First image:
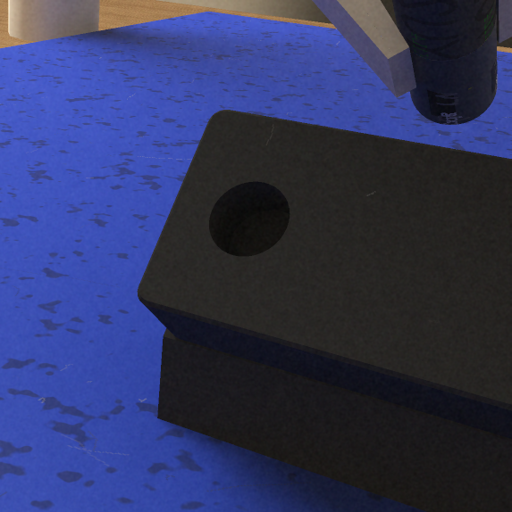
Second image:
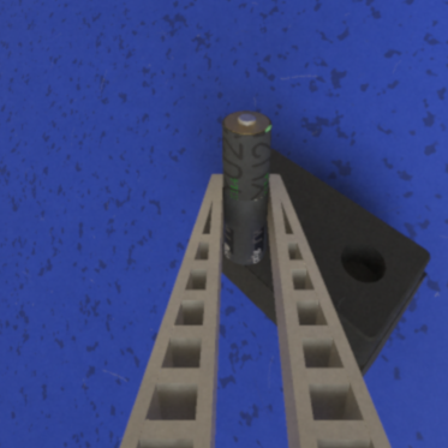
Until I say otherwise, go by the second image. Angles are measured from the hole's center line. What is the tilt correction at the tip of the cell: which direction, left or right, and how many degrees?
Left, 4°
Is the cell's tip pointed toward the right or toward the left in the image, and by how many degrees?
Toward the right, 4°
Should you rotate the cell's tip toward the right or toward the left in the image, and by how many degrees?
Toward the left, 4°
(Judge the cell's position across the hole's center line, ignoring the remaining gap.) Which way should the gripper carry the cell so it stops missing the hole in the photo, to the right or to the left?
It should carry it to the right.
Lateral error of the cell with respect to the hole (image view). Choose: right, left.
Left
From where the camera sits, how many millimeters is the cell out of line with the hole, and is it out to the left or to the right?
39.9 mm, to the left
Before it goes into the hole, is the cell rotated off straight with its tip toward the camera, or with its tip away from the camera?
It's rotated with its tip toward the camera.
